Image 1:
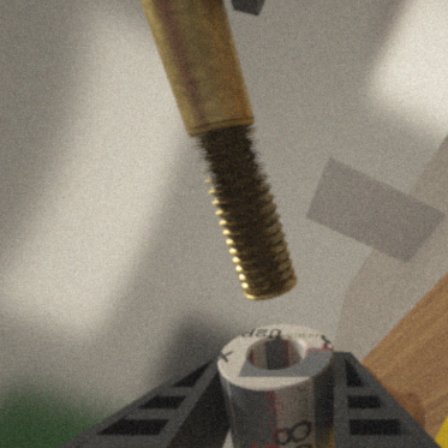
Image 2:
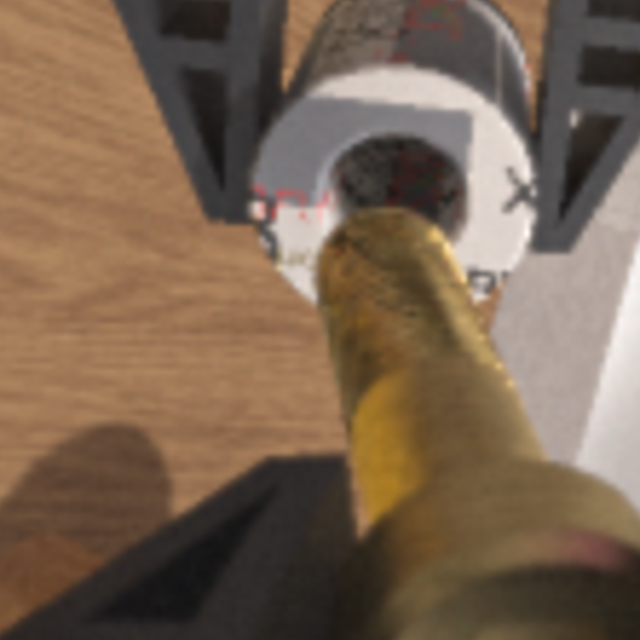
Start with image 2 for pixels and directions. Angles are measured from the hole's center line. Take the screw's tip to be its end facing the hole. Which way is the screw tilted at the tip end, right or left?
Left
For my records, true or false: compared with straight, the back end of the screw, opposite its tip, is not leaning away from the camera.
True
